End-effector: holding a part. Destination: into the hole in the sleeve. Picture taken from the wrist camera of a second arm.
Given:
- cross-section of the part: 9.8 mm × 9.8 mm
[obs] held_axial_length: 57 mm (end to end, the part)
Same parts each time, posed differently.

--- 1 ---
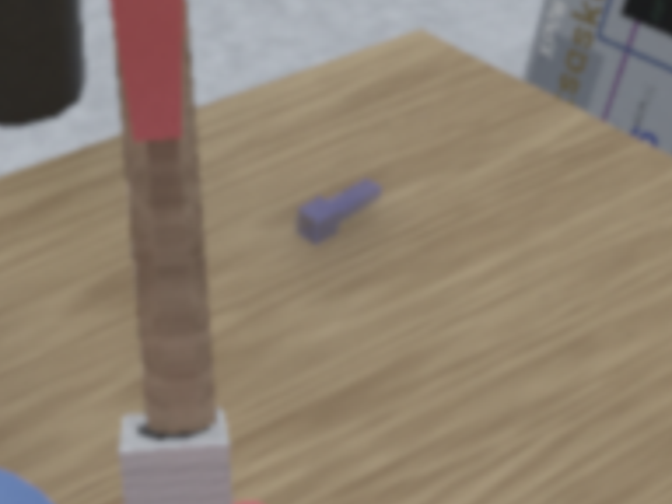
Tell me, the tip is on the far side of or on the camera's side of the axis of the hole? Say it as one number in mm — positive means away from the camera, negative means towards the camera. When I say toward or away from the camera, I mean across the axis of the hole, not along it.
+0.6

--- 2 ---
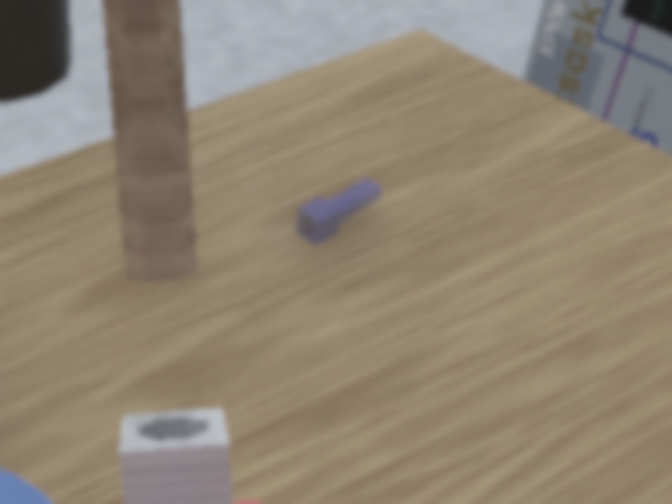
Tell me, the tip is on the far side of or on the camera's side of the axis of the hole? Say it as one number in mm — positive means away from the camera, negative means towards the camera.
-0.1

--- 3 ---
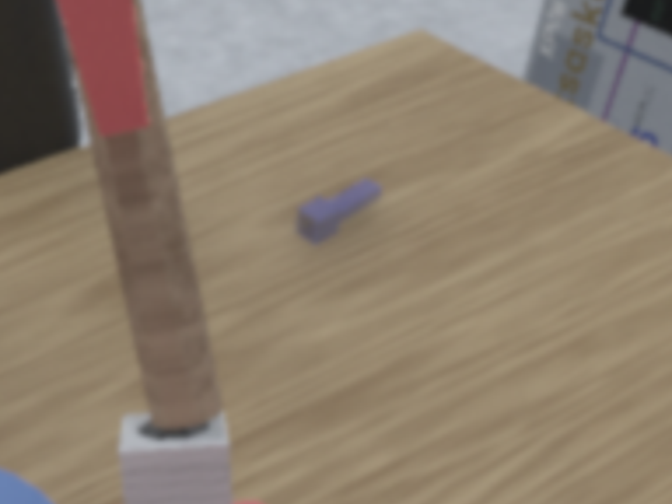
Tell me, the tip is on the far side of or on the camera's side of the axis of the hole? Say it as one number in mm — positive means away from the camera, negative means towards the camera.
-0.4

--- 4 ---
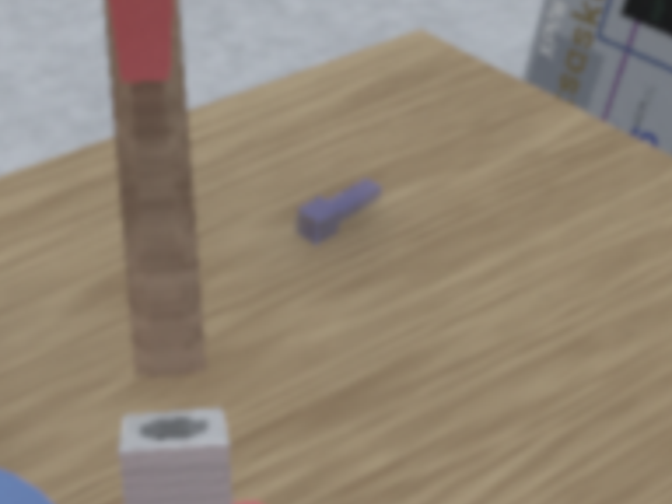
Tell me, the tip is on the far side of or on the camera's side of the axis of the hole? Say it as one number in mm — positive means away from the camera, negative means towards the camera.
-2.4

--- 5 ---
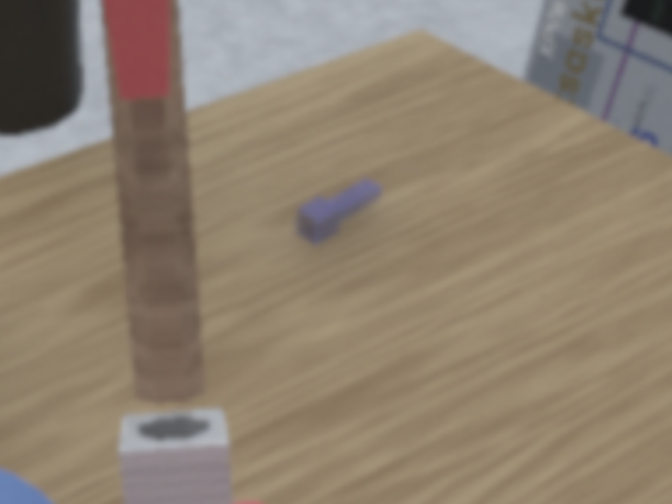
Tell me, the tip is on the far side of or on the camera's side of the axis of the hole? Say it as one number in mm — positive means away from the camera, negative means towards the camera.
0.0

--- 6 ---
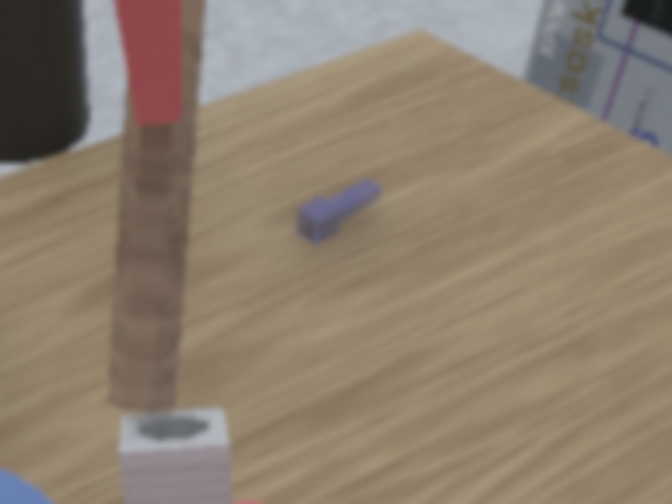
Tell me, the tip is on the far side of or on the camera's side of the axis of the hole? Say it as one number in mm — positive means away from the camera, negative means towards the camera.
+6.1

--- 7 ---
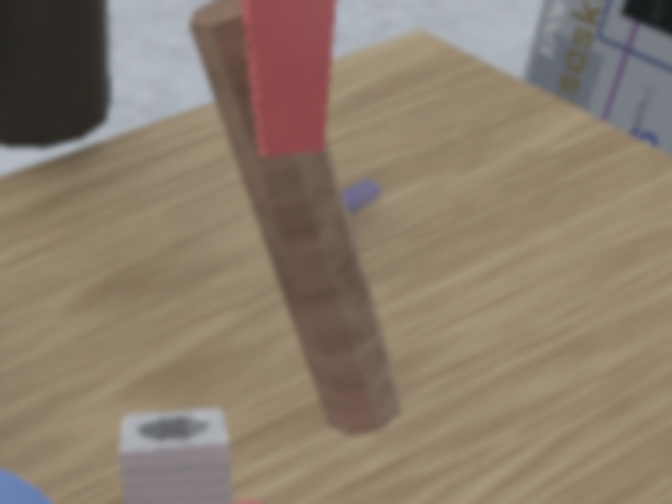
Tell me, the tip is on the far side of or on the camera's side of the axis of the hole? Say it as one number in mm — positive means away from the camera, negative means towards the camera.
-3.3

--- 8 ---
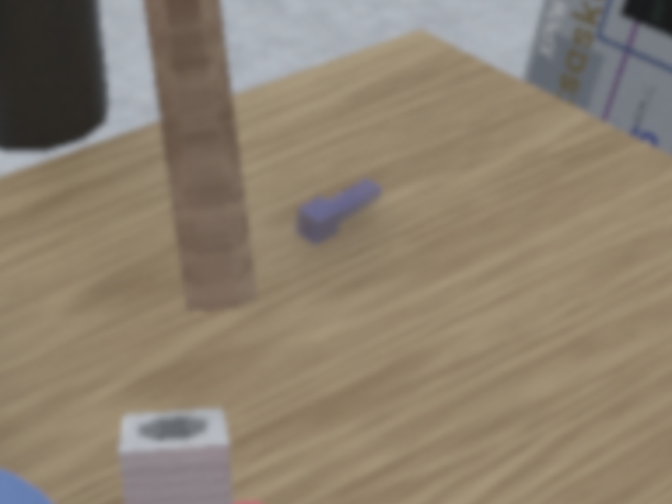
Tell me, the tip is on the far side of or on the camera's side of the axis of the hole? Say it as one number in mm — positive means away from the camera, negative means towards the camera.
+1.0
